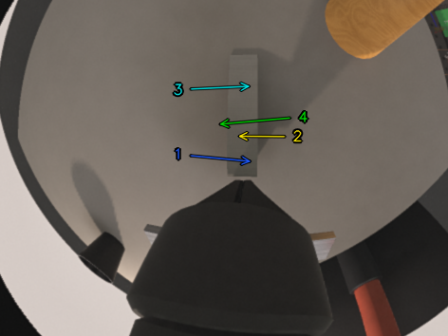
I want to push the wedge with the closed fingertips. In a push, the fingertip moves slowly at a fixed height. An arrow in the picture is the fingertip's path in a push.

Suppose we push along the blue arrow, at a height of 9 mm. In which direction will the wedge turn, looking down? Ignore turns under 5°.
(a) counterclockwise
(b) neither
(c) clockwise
a

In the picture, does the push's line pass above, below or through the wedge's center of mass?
Below it

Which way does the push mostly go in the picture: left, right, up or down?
right

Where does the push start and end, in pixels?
From (190, 155) to (249, 161)
